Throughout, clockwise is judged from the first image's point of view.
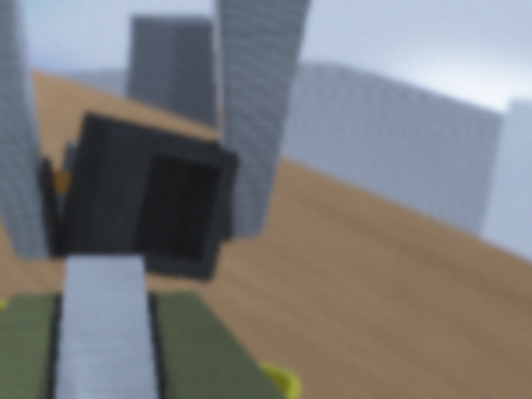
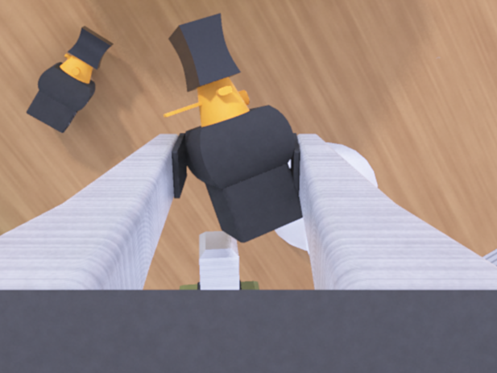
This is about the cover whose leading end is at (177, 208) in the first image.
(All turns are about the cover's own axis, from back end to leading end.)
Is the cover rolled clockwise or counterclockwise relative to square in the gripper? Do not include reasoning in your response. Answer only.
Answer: Clockwise
